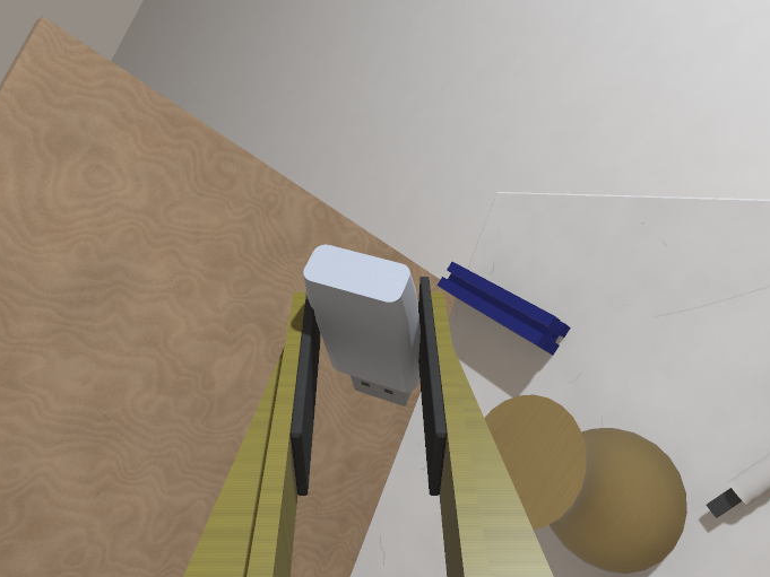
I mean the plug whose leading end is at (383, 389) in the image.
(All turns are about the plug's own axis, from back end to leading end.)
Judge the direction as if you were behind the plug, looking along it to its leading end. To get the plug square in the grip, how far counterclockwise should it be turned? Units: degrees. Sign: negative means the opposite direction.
22
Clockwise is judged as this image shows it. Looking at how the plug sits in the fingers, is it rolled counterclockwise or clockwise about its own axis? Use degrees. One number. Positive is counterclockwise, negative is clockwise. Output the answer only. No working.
-22
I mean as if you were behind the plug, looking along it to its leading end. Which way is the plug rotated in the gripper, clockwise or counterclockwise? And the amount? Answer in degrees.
22° clockwise
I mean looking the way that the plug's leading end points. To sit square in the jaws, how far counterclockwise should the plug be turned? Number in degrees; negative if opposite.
22
